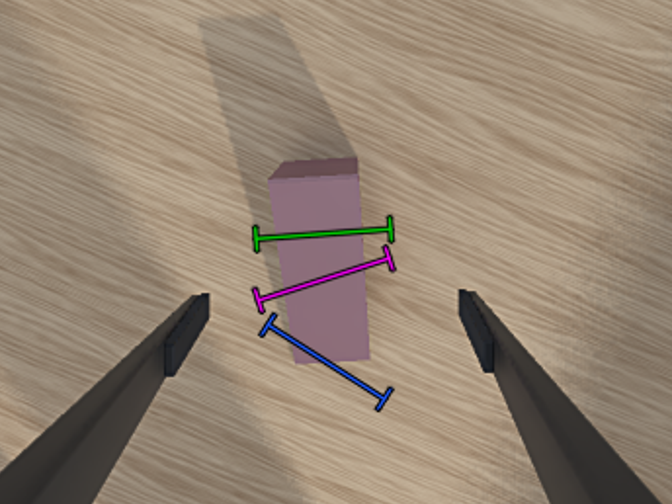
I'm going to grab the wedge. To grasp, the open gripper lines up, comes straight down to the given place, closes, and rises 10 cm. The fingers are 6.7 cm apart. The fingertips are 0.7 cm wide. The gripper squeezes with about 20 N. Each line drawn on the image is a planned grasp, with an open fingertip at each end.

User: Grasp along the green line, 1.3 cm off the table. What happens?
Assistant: It's held firmly, and lifts cleanly.
